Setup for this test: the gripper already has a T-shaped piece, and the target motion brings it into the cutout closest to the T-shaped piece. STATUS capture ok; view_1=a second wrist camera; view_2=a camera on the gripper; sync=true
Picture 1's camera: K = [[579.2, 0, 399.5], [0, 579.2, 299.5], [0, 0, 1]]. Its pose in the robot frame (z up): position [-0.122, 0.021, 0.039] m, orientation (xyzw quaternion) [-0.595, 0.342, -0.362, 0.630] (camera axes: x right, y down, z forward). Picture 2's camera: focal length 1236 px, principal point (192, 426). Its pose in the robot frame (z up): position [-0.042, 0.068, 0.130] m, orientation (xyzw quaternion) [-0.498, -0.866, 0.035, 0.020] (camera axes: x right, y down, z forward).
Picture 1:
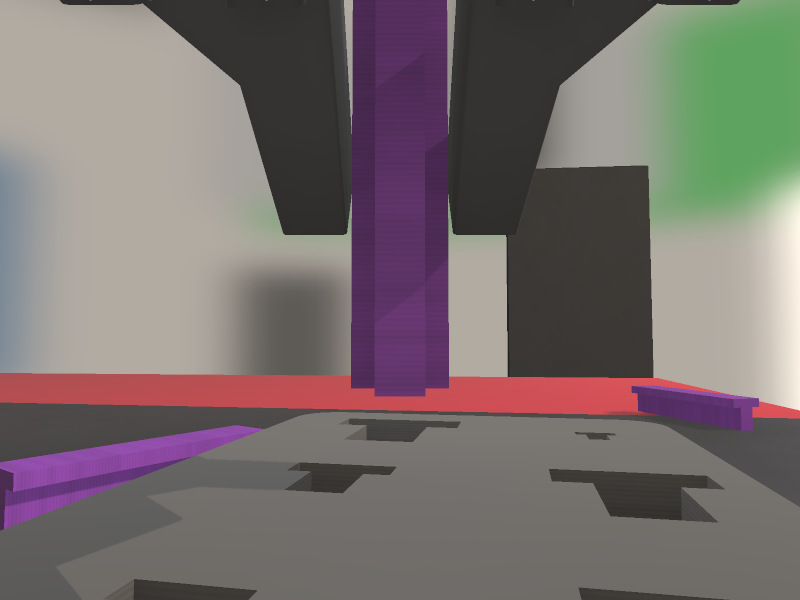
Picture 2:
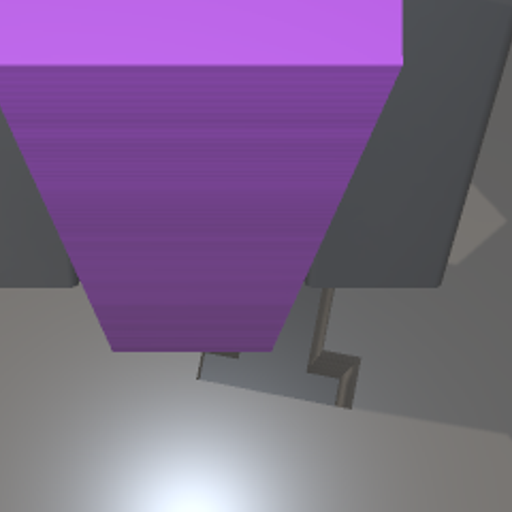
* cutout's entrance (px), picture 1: (331, 476)
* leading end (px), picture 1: (399, 390)
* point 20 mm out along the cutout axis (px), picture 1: (332, 319)
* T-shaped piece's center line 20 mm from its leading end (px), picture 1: (399, 232)
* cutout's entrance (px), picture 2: (288, 317)
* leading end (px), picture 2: (191, 273)
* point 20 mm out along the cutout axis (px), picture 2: (310, 271)
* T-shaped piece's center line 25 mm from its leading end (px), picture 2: (191, 188)
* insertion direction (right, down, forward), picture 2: [0.00, 0.08, 1.00]
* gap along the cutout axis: 11.0 mm
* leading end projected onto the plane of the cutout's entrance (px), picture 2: (191, 298)
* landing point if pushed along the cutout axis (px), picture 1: (399, 480)
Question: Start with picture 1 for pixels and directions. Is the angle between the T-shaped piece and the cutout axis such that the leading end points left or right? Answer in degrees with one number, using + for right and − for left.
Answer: 0
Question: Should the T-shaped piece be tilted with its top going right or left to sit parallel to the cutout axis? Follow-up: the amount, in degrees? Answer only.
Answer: 0°
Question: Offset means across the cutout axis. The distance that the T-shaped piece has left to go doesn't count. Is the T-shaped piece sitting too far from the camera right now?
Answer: No
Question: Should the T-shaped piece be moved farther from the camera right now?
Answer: Yes
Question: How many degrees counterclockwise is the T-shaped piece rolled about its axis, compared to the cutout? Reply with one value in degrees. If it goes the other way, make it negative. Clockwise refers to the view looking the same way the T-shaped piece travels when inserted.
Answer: 11
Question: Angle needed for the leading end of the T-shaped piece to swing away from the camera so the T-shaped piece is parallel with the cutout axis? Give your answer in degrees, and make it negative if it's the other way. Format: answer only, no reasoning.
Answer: 0
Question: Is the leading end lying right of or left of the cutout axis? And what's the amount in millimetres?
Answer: 8.5 mm right
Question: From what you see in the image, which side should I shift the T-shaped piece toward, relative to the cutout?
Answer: The left
